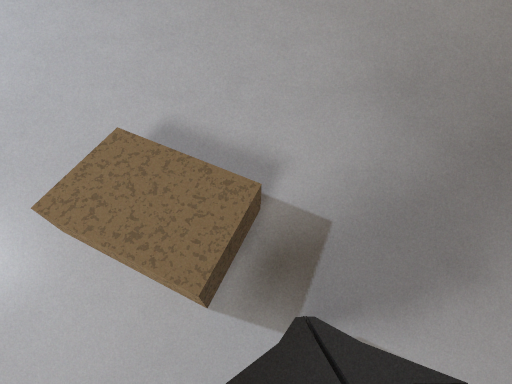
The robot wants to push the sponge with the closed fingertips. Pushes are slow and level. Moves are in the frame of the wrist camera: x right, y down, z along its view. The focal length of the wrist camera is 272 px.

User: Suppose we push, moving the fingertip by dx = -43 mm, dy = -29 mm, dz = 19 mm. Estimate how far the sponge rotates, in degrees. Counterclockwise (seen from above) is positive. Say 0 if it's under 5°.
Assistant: 0

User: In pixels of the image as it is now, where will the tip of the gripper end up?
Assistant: [209, 251]

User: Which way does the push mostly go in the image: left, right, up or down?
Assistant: left

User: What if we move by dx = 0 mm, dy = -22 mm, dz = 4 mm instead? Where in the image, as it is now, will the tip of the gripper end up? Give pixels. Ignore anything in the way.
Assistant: [303, 274]

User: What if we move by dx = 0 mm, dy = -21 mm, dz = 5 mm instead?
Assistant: [302, 277]
